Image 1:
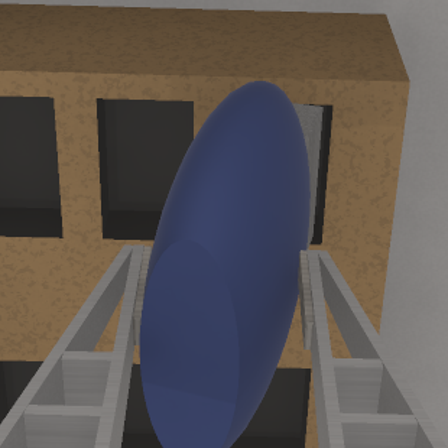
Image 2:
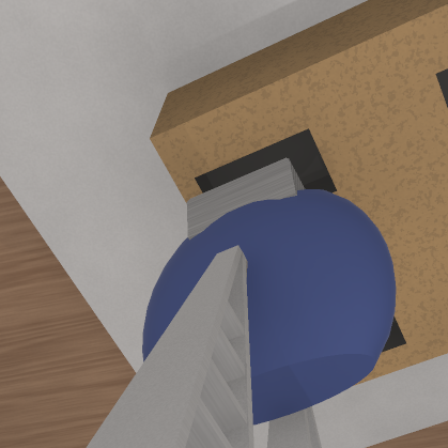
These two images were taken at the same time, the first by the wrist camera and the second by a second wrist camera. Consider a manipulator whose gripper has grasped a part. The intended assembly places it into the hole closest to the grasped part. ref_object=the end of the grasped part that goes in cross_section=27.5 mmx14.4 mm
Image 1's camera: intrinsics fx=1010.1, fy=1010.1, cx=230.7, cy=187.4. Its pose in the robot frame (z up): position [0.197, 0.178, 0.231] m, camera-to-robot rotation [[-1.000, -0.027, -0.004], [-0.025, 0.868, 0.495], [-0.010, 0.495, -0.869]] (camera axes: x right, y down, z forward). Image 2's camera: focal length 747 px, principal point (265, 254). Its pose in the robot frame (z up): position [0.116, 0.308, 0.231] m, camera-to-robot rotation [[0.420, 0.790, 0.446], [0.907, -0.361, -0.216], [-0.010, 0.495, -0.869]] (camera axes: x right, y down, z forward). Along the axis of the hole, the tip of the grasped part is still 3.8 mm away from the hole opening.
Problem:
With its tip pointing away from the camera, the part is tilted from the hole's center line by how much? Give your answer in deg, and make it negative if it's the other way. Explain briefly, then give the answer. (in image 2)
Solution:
If it were straight, the part would be seen about 25° from end-on
It's seen about 38° from end-on
Its rear end leans 38 - 25 = 13° away from the camera, so its tip points toward the camera
Answer: -13
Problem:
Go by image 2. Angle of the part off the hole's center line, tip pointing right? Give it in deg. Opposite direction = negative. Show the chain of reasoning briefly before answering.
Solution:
Tip at (249, 198)
50 mm back along its center line: (269, 352)
If it were straight, that would be at (241, 310)
The difference has a component of 29.5 px right
At about 5.1 px/mm, that's 29.5 / 5.1 = 5.8 mm
Its rear end leans asin(5.8 / 50) = 7° that way, so its tip points left
Answer: -7
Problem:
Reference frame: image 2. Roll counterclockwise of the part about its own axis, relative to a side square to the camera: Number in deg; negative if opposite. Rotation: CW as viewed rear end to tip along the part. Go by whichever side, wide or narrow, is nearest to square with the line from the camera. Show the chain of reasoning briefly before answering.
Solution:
Across its tip, its midline runs from (202, 217) to (297, 178)
Square to the camera, that would run from (197, 204) to (301, 191)
So it's rolled about 19° counterclockwise
Answer: 19
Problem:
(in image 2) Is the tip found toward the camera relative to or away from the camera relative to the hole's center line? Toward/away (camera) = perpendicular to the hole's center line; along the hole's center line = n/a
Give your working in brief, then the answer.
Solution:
Image 2: tip at (249, 198), hole at (266, 184)
Image 1: tip at (281, 164), hole at (280, 176)
Let g be the gap along the axis, d the offset away from image 2's camera, and s the offset to the right in image 2
s ≈ -4.1 mm
In image 2 it looks 3.5 mm out along the axis: 0.41 g + 0.91 d + 0.02 s = 3.5
In image 1 it looks -2.2 mm out along the axis: 0.49 g - 0.48 d + 0.73 s = -2.2
Solving: g = 3.8 mm, d = 2.2 mm
Answer: away
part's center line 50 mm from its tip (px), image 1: (209, 318)
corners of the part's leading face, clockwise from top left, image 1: (249, 97), (322, 107), (312, 228), (244, 217)
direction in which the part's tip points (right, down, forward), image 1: [0.26, -0.48, 0.84]
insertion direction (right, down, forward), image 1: [0.01, -0.50, 0.87]
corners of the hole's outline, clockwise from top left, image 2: (194, 177), (308, 128), (337, 190), (226, 236)
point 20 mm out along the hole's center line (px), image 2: (265, 220)
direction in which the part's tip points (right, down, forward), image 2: [-0.10, -0.67, 0.73]
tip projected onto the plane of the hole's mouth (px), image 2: (249, 191)
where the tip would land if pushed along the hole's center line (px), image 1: (281, 155)
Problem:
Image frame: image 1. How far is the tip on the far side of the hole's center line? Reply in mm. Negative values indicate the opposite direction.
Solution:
-4.6
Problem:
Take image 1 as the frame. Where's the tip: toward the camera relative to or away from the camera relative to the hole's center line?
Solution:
toward
